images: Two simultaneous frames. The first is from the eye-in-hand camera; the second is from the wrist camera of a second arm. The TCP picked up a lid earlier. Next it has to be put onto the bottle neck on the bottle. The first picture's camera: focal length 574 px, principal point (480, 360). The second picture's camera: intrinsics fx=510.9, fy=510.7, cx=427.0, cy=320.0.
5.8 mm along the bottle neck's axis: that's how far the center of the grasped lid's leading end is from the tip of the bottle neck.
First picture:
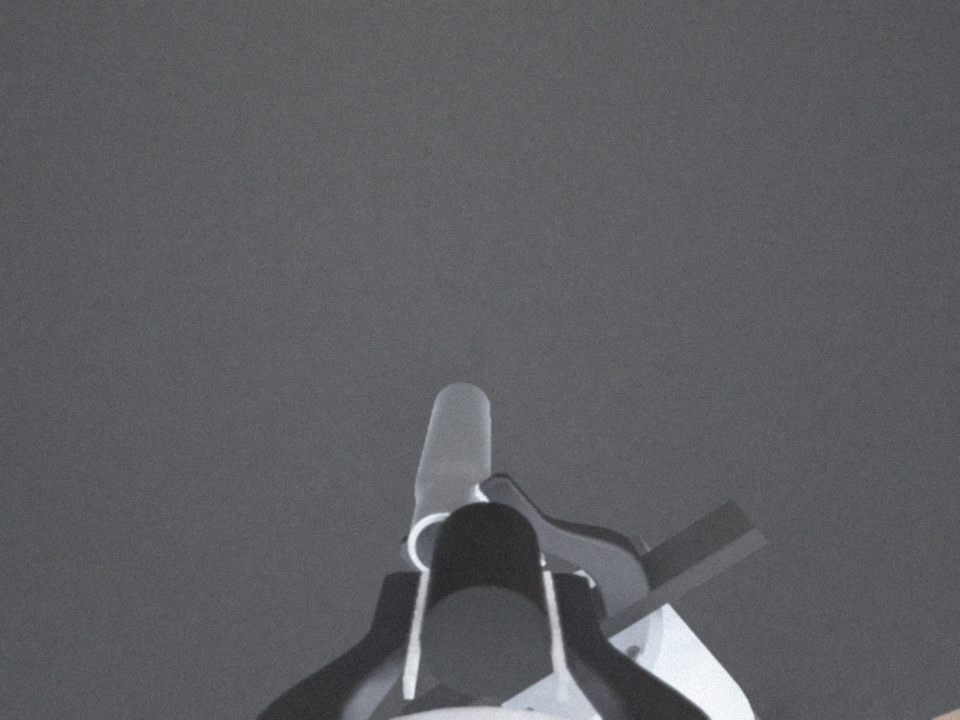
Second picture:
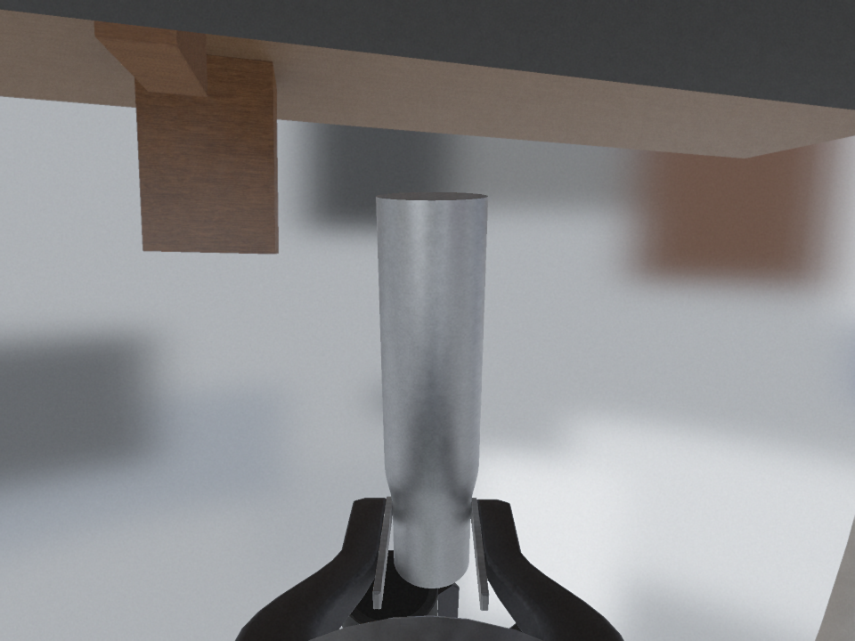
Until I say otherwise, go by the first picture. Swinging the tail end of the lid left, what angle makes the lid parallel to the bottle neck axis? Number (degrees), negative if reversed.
0
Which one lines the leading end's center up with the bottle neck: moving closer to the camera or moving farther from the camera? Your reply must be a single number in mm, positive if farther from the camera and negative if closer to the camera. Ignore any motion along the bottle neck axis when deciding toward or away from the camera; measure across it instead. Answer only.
+4.9
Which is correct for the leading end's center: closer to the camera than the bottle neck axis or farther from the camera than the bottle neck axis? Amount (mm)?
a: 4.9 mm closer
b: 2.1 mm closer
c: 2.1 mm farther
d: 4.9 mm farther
a
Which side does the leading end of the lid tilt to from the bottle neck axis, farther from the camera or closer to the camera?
farther
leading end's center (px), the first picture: (486, 547)
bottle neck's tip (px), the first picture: (446, 547)
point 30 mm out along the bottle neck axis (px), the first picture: (435, 643)
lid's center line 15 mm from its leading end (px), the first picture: (486, 590)
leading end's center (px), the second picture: (389, 586)
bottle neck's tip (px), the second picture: (431, 559)
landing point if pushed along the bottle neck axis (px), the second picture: (389, 567)
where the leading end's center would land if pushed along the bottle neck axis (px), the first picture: (486, 532)
